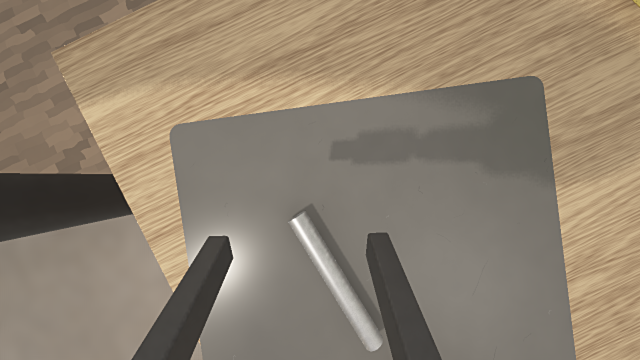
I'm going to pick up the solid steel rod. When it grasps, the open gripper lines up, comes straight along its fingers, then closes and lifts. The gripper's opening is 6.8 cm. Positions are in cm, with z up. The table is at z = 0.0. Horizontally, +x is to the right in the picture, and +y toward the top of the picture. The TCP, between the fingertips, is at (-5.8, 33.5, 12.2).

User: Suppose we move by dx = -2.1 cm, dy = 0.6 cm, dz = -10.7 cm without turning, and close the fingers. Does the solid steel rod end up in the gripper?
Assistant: No.

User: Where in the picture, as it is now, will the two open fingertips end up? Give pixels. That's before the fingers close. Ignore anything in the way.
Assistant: (251, 206) and (321, 205)

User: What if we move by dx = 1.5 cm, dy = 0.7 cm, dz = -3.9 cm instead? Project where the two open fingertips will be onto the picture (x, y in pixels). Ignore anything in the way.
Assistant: (274, 218) and (375, 216)

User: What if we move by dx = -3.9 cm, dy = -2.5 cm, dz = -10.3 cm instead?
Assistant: (230, 240) and (302, 238)

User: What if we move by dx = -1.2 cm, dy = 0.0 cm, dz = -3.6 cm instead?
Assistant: (233, 229) and (336, 227)

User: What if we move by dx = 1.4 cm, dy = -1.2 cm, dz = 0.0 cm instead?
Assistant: (260, 269) and (393, 266)
